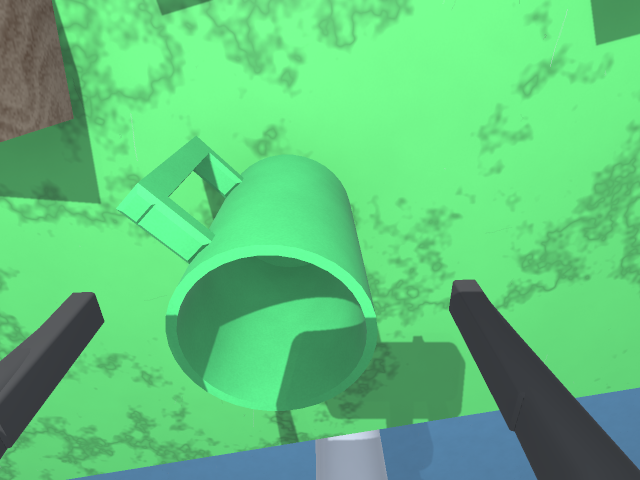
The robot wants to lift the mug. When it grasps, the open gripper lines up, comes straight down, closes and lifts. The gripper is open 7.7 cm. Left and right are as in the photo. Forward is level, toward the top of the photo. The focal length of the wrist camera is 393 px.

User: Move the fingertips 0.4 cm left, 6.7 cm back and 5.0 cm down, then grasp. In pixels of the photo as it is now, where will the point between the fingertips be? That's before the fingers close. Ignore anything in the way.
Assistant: (283, 364)

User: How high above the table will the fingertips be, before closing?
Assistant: 7.9 cm

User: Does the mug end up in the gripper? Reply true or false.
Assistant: false
